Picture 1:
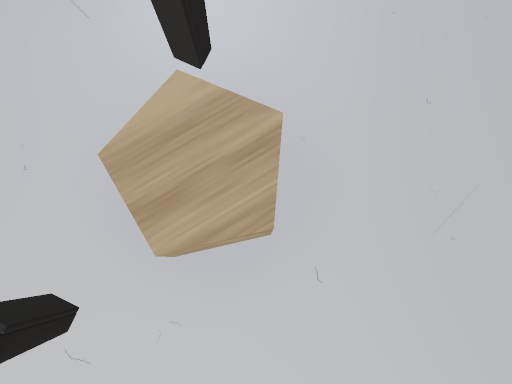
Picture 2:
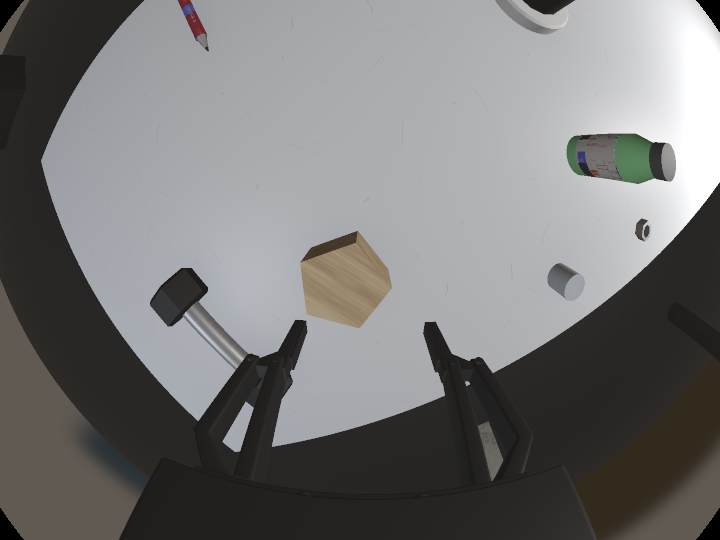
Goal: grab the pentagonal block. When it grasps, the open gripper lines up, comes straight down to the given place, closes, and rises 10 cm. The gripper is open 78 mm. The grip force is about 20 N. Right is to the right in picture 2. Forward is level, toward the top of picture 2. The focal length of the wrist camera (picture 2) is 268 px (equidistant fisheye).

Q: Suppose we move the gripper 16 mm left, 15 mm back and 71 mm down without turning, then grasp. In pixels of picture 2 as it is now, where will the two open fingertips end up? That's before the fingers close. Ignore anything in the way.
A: [306, 297] and [390, 299]

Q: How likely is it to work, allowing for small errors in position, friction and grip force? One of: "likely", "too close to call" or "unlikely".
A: likely
